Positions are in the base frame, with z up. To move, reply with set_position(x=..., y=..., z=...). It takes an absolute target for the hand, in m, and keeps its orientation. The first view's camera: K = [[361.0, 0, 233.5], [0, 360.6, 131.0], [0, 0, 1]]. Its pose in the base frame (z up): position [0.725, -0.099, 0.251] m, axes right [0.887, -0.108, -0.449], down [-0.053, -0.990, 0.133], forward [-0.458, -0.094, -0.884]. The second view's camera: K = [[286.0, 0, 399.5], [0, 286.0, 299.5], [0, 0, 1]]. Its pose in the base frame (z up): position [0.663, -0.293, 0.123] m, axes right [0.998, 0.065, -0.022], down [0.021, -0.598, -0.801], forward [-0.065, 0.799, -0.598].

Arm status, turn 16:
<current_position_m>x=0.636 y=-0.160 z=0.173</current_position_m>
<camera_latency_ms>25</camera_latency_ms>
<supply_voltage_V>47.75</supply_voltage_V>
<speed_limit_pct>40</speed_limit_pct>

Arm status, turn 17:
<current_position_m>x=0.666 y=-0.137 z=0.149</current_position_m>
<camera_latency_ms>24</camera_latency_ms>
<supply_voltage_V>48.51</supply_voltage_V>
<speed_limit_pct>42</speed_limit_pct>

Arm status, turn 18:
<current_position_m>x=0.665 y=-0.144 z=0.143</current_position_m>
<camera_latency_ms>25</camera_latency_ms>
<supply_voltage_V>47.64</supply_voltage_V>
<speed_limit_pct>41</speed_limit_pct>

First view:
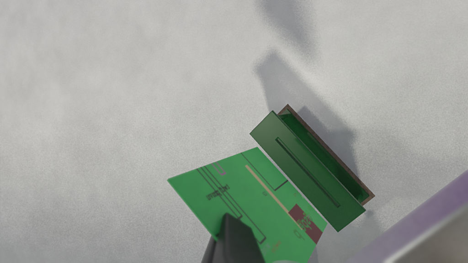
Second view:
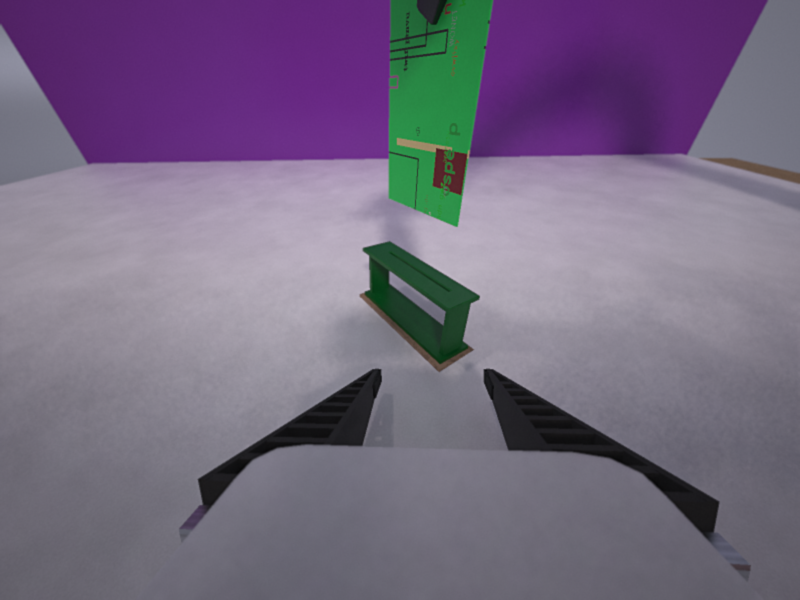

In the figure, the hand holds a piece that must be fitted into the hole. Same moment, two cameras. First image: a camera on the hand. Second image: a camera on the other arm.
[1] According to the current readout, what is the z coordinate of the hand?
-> 0.143 m

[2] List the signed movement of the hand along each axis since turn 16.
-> x=0.029 y=0.016 z=-0.030

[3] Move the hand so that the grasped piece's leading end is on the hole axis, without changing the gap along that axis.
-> set_position(x=0.666, y=-0.143, z=0.143)
